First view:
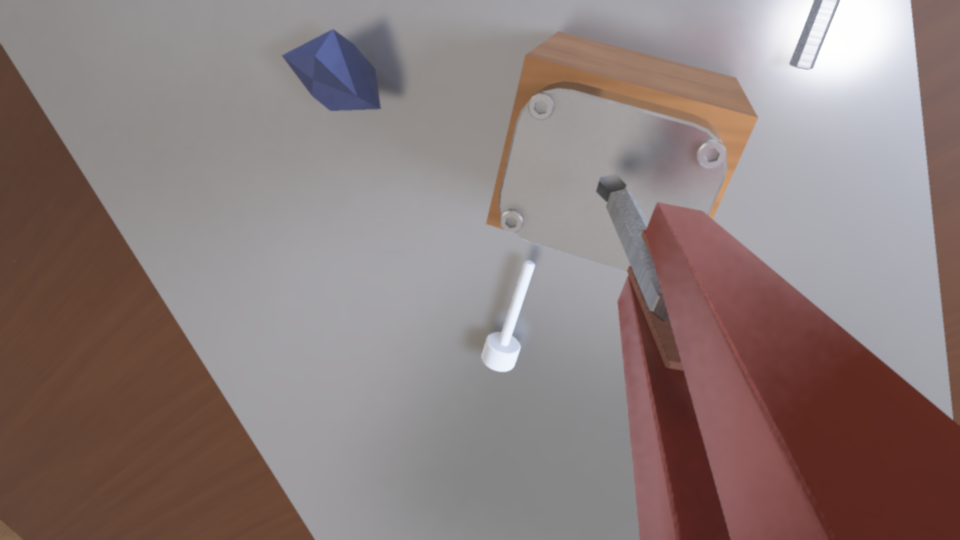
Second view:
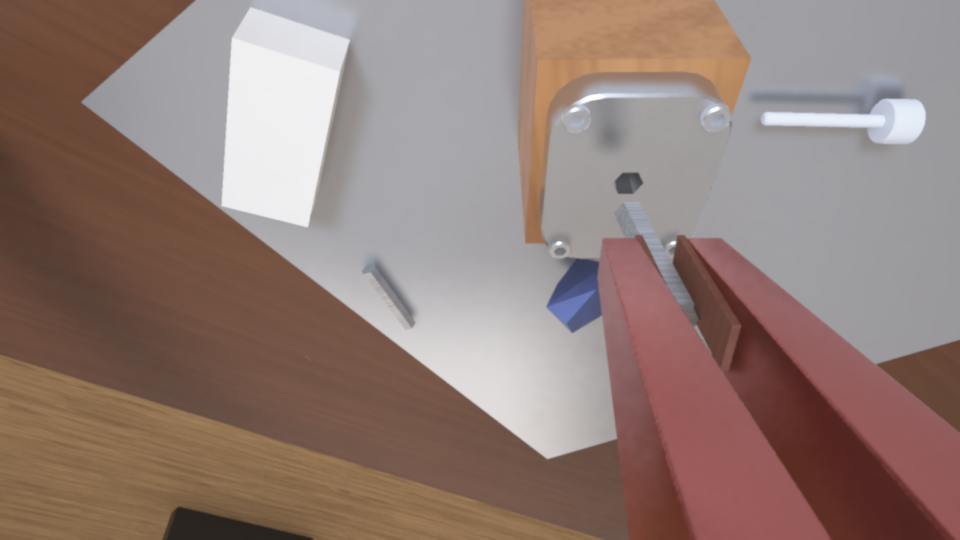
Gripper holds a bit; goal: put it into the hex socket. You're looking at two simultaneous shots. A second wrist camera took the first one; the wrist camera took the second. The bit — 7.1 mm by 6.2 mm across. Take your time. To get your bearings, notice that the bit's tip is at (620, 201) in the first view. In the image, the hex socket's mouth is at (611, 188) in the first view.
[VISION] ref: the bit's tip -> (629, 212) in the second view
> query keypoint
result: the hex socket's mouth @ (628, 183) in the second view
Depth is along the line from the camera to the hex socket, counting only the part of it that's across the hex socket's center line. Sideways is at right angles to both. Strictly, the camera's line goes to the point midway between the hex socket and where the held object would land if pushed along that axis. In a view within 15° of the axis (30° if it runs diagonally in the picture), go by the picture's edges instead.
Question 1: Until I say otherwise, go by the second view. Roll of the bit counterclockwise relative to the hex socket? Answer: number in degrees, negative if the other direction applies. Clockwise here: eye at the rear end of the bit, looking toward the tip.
0

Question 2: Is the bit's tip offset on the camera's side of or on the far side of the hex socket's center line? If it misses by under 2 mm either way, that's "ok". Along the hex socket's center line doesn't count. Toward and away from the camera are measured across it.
Camera's side

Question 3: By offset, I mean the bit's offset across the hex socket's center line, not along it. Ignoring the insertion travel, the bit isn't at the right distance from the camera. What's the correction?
Move it farther from the camera.

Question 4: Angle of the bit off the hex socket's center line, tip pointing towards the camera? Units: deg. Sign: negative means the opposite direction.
-15

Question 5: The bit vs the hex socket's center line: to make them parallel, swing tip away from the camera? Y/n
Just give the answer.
No

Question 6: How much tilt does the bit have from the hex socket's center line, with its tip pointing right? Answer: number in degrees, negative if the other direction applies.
-6

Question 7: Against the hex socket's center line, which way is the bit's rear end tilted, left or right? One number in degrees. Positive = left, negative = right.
-6

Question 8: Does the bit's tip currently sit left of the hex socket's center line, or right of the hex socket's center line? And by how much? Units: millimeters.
Left, 2 mm
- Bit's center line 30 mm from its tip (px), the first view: (652, 267)
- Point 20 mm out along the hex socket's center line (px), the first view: (604, 217)
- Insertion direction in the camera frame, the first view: [0.27, -0.45, 0.85]
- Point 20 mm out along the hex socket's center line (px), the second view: (642, 237)
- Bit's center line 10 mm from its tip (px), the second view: (638, 232)
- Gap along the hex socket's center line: 14 mm
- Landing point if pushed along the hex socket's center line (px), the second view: (619, 175)
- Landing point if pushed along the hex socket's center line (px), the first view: (624, 181)
